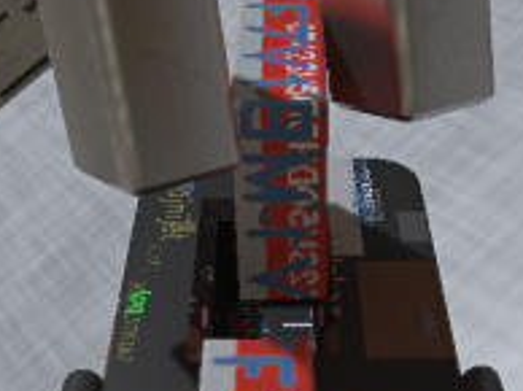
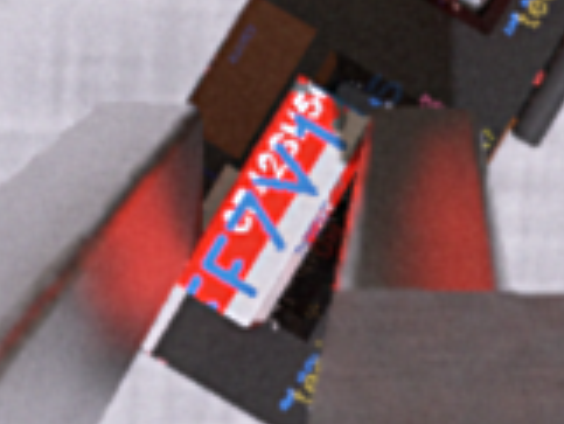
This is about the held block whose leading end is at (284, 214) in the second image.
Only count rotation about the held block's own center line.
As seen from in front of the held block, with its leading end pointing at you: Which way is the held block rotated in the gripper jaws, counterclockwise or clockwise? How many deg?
30.1° counterclockwise
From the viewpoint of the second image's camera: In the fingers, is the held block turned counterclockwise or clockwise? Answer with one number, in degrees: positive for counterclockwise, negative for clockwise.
-30.1
